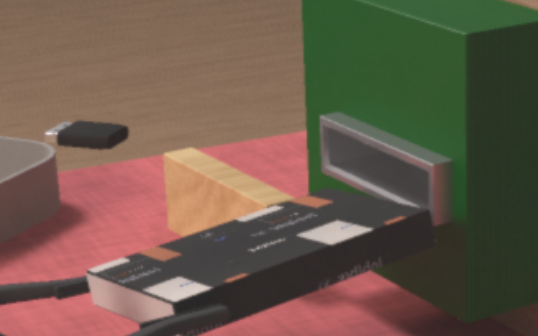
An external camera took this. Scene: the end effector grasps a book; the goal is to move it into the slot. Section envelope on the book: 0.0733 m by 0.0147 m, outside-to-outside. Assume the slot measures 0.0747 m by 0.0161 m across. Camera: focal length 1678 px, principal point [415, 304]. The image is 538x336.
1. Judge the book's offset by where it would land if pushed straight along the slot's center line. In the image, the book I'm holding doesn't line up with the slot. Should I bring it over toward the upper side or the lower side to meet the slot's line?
upper
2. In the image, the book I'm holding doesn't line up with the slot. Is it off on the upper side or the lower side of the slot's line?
lower
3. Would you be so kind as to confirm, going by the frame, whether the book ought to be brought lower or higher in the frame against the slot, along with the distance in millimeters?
Higher, 18.7 mm
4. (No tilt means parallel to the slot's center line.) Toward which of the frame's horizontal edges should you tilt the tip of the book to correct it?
Toward the bottom edge
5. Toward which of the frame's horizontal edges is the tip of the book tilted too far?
Toward the top edge
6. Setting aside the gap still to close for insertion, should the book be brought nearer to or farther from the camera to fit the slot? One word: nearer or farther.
farther
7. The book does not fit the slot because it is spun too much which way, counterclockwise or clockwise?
counterclockwise
